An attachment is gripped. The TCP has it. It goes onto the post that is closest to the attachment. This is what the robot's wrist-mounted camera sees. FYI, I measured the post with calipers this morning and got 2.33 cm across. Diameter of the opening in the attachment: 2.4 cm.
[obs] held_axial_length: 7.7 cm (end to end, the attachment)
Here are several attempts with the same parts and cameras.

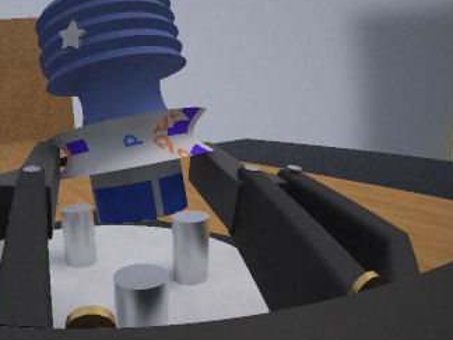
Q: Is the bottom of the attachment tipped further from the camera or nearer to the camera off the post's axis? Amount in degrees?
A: 9° nearer

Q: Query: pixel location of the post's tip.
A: [140, 275]

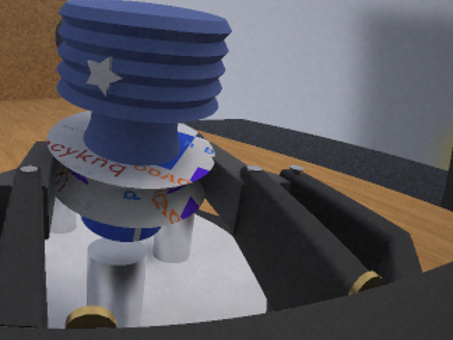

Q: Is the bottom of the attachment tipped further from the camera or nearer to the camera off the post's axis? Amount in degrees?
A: 15° further

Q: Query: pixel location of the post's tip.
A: [117, 249]

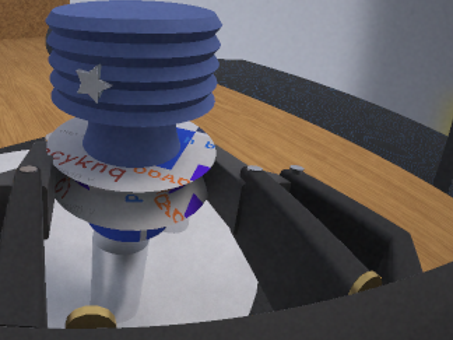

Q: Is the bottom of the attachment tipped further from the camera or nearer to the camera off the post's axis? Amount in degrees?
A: 7° further

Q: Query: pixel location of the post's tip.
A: [121, 236]

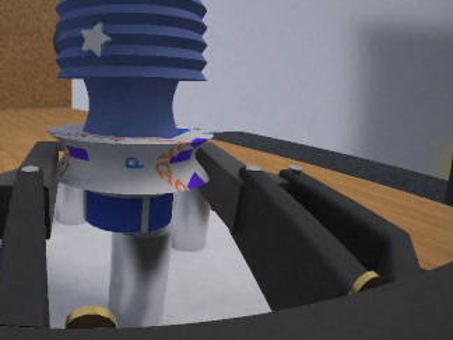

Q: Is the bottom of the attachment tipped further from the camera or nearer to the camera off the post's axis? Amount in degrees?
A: 0°

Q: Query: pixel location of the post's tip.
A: [142, 224]

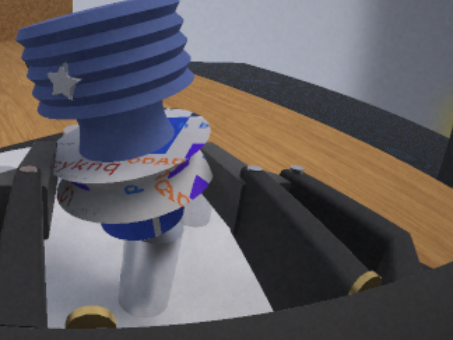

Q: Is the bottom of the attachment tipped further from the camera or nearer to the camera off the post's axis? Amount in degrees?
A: 4° further

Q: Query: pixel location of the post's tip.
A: [154, 225]
